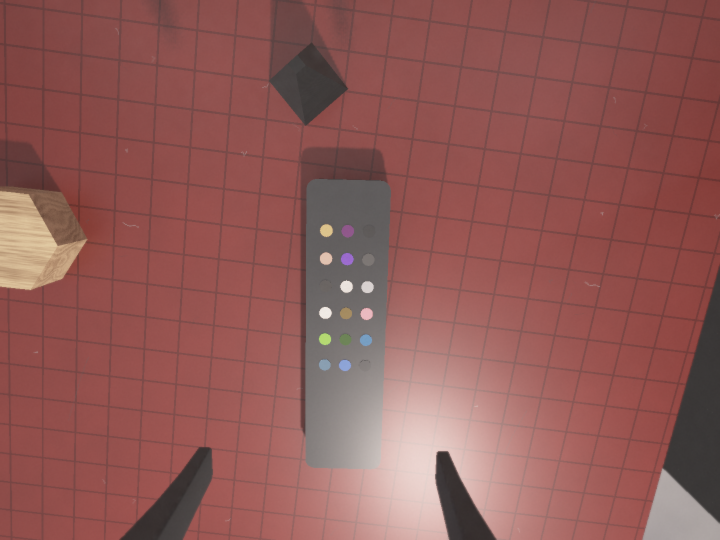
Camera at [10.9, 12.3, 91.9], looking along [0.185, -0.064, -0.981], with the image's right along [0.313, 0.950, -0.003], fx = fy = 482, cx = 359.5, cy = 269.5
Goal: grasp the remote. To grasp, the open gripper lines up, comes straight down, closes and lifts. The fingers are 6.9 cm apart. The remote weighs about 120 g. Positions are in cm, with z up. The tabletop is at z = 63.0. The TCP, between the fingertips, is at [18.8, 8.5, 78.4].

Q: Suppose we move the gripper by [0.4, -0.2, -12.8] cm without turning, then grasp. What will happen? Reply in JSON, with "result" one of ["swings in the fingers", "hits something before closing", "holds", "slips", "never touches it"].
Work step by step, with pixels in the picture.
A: Open fingertips: [278, 336] and [399, 338]
Their height above the table: 2.6 cm
Way in: clear.
Between the pads: nothing. They close 0.7 cm short of it.
Answer: {"result": "never touches it"}

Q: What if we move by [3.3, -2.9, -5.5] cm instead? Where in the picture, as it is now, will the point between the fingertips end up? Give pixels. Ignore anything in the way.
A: [296, 472]

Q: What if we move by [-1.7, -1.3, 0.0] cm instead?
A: [265, 427]

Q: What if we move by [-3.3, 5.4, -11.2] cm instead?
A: [419, 251]

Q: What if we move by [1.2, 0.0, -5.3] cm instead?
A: [342, 413]

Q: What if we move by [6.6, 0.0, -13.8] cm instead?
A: [376, 423]
